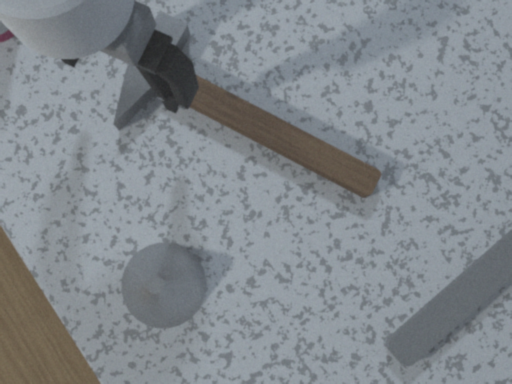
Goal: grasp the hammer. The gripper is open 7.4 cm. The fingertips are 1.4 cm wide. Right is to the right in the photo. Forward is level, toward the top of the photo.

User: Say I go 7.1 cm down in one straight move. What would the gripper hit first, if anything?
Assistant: The table
